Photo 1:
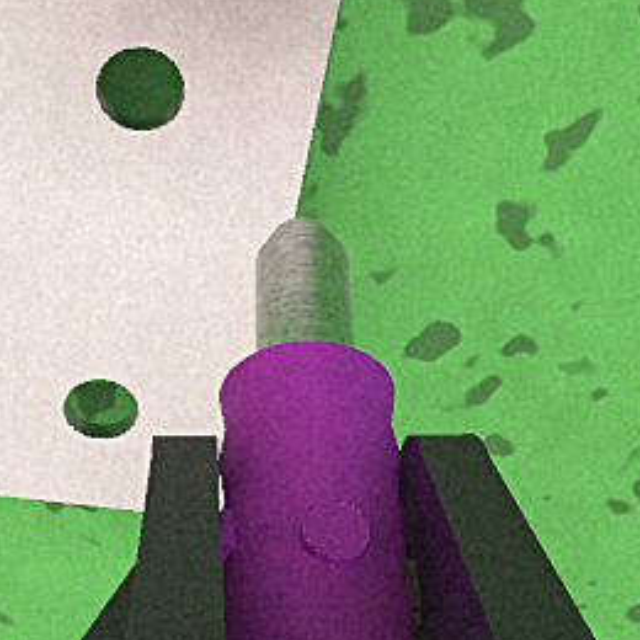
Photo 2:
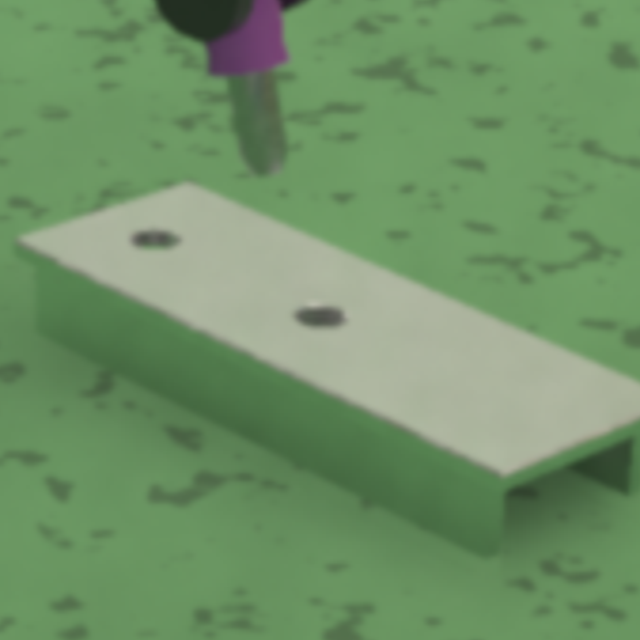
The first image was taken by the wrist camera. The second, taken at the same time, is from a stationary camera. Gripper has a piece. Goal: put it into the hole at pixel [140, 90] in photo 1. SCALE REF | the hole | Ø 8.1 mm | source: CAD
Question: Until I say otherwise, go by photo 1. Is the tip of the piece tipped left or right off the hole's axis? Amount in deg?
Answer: Right, 2°
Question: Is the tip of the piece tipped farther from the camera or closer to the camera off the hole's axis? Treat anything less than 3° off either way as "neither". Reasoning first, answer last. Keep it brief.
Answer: If it were straight, the piece would be seen about 29° from end-on
It's seen about 45° from end-on
Its rear end leans 45 - 29 = 16° farther from the camera, so its tip points closer to the camera
Final answer: Closer
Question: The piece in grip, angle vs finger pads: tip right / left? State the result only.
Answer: Right
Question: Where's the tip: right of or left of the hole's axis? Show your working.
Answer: Tip at (300, 237), hole at (140, 90)
Gap along the axis ≈ 26.6 mm
Pushed straight in, it lands at (282, 100)
Its miss has a component of 141.8 px right
Scale that way ≈ 10.78 px/mm
Offset = 141.8 / 10.78 = 13.2 mm
Final answer: Right
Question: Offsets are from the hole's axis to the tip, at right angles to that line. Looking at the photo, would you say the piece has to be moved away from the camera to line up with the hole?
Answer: No
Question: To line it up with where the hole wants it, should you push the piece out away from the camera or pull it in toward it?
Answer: Pull in
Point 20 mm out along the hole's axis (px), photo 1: (131, 186)
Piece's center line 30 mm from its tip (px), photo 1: (313, 581)
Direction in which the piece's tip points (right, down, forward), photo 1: [0.02, -0.79, 0.61]
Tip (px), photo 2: (267, 173)
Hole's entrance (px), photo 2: (321, 316)
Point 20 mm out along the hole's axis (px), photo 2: (327, 192)
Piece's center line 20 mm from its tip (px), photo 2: (243, 35)
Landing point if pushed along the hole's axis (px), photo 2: (261, 342)
